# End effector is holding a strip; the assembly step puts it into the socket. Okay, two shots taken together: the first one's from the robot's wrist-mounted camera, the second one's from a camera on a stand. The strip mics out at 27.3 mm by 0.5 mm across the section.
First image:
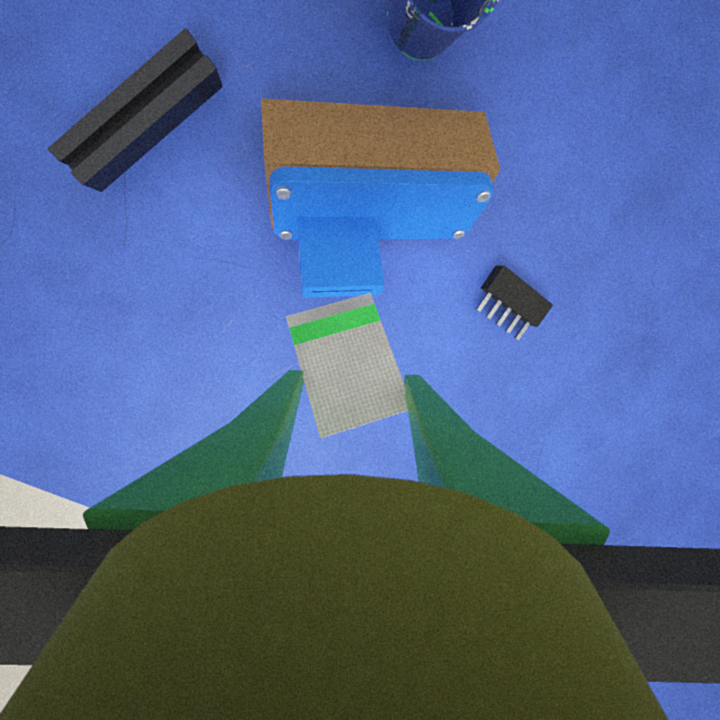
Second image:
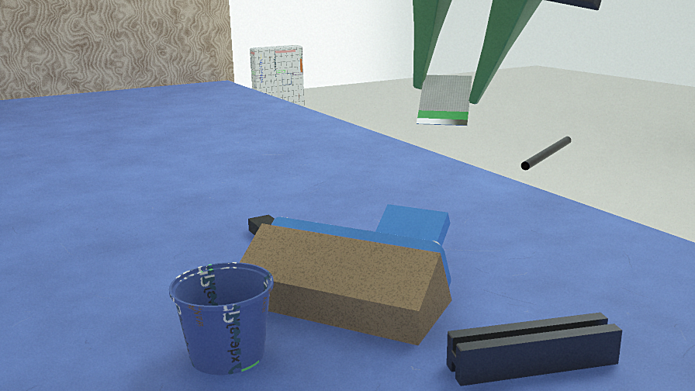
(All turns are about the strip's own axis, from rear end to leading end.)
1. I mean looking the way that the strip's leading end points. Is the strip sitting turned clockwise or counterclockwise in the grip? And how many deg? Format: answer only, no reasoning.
1° counterclockwise
